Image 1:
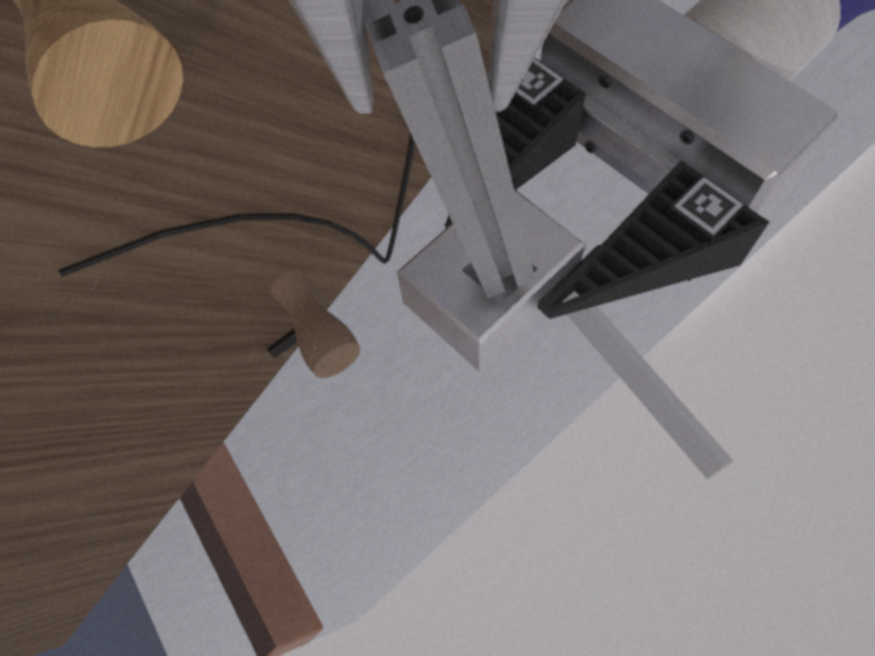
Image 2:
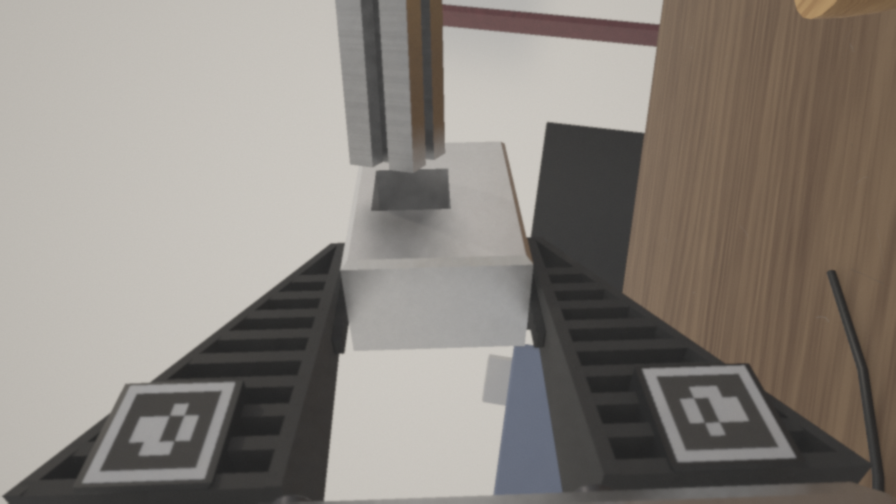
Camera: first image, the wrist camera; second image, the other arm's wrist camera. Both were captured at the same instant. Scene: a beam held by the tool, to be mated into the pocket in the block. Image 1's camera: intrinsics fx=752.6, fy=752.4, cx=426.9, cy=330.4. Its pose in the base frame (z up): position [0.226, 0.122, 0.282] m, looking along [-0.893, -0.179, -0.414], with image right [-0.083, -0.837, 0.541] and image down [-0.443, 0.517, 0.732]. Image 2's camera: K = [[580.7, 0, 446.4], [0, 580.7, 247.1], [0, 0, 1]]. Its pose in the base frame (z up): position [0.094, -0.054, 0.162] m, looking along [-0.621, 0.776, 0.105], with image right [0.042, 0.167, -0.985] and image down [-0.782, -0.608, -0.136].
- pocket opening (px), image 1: (499, 269)
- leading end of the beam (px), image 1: (502, 267)
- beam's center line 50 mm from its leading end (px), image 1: (478, 197)
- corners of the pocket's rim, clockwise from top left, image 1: (461, 270), (498, 236), (538, 268), (500, 303)
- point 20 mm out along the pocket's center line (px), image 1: (501, 236)
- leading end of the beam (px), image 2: (398, 158)
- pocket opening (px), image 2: (411, 188)
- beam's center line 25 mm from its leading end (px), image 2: (392, 35)
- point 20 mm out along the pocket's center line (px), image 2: (406, 102)
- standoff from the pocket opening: 6.7 mm
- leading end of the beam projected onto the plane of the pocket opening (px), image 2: (400, 185)
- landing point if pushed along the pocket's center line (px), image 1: (502, 277)
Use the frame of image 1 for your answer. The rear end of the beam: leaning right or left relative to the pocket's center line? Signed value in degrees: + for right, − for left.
-8
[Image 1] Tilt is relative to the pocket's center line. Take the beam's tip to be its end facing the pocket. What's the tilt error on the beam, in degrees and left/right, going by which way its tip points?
8° right
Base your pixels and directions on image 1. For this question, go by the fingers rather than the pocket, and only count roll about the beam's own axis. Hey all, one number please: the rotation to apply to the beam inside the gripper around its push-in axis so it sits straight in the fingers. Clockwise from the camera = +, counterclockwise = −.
18°
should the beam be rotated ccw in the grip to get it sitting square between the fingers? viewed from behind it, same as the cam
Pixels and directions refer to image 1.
no
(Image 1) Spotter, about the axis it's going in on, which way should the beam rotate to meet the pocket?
Counterclockwise
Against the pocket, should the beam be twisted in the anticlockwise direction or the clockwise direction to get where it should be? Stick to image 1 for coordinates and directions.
anticlockwise
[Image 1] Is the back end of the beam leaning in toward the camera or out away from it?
toward
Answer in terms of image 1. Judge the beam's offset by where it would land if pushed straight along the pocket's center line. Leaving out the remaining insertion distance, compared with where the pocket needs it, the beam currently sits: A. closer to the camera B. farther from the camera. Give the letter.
A
